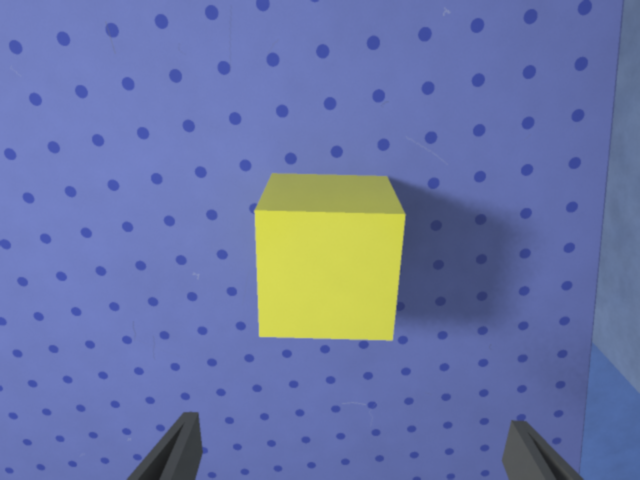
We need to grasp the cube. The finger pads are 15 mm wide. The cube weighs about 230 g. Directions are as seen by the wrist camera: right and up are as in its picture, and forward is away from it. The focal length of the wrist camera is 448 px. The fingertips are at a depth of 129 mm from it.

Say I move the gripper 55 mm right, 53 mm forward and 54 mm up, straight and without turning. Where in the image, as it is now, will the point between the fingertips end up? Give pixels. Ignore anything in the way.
(477, 245)

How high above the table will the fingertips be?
73 mm

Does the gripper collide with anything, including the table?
No

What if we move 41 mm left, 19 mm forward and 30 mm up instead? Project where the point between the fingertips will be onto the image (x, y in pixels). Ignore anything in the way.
(225, 320)

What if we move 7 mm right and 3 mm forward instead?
(376, 432)

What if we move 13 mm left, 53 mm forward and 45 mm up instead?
(310, 268)

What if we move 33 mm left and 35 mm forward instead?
(256, 394)

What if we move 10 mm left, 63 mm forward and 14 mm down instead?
(317, 404)

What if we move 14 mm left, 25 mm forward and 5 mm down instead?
(307, 420)
